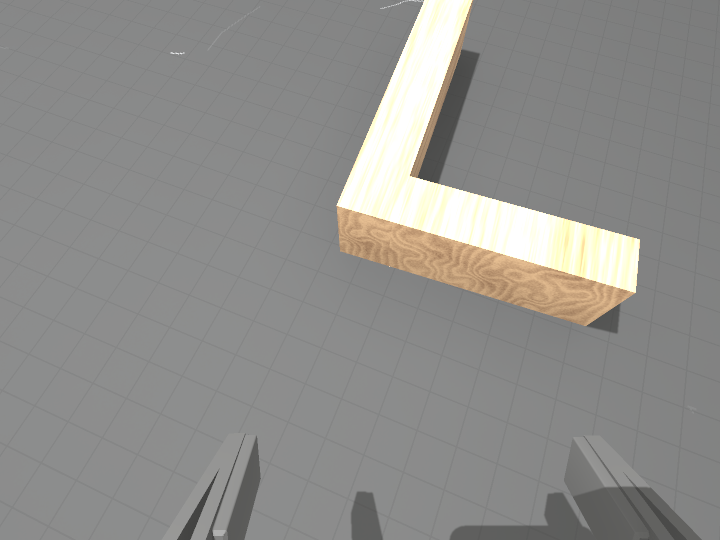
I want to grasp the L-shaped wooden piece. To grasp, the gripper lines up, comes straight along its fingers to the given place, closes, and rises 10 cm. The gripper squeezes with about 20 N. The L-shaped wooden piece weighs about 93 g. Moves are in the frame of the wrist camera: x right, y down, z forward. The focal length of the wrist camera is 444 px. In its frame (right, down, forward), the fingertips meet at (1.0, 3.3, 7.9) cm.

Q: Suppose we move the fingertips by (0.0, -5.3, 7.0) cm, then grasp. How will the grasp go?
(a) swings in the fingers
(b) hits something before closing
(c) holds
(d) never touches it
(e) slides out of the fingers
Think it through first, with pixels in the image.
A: Open fingertips: (305, 209) and (468, 211)
Their height above the table: 4.0 cm
Way in: clear.
Between the pads: nothing. They close 0.3 cm short of it.
Answer: d

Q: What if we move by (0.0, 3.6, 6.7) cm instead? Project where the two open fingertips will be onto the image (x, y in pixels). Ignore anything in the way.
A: (306, 481) and (473, 482)
